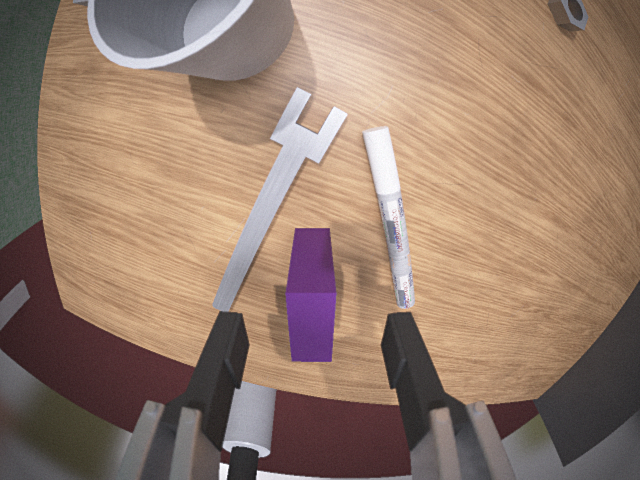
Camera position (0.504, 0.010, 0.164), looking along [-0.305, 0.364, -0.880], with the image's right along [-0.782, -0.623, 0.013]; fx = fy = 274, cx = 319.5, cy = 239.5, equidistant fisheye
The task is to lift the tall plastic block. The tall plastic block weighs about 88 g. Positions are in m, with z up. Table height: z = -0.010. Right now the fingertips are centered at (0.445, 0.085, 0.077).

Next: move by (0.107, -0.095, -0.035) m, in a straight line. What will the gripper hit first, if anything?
The mug
